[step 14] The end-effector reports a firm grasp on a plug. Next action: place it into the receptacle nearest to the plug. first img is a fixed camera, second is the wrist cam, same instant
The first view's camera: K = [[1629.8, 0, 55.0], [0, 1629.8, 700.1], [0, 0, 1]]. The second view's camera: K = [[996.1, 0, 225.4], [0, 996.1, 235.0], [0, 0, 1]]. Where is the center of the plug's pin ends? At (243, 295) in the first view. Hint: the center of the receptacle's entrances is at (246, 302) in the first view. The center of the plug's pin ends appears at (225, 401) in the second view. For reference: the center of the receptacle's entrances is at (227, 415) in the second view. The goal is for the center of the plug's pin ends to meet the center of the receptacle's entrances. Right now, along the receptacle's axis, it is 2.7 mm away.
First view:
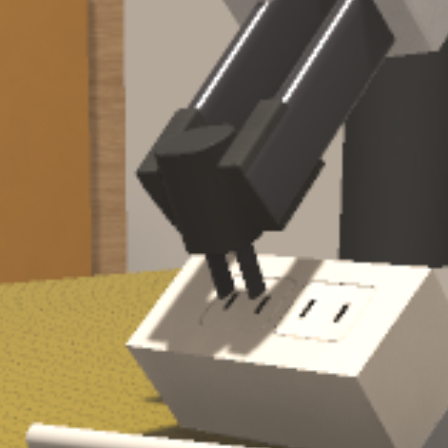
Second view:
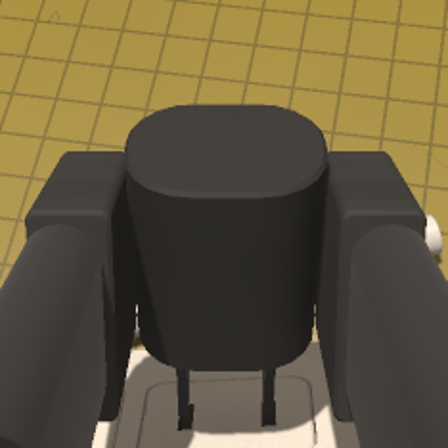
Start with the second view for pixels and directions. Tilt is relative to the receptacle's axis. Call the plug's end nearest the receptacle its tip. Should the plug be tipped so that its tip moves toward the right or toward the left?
Its tip should move toward the right.

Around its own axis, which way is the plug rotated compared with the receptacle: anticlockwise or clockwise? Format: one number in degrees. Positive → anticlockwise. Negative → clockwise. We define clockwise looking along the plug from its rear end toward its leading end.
0.6

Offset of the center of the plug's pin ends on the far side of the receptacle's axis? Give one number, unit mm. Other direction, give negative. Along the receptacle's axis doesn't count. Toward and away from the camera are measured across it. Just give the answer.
-0.3

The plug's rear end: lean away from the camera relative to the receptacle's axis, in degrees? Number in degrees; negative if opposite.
-18.4
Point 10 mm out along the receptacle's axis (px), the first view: (231, 278)
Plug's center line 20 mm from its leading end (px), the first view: (223, 232)
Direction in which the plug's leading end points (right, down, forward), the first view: [0.35, 0.79, 0.50]
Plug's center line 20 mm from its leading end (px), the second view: (225, 309)
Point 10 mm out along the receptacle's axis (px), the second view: (222, 358)
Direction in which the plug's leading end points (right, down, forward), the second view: [0.00, 0.75, 0.66]
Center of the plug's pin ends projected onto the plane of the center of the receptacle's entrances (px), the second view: (227, 416)
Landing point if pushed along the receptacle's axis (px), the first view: (247, 302)
